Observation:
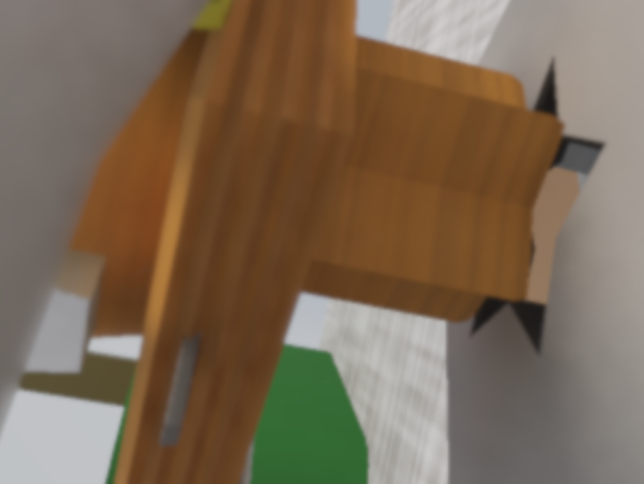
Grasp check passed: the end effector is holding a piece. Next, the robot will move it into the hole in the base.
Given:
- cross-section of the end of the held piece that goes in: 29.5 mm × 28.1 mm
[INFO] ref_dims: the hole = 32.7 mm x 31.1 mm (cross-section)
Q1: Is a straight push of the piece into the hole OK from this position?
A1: No. Twist the piece 11° clockwise, as seen from its back end. Then guide it straight in.
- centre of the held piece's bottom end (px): (508, 203)
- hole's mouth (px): (525, 212)
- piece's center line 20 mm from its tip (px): (333, 163)
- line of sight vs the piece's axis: 72°
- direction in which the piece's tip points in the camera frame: [0.95, 0.22, 0.20]
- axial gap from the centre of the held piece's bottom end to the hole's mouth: 2.0 mm
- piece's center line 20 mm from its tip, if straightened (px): (334, 162)
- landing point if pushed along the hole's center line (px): (525, 207)
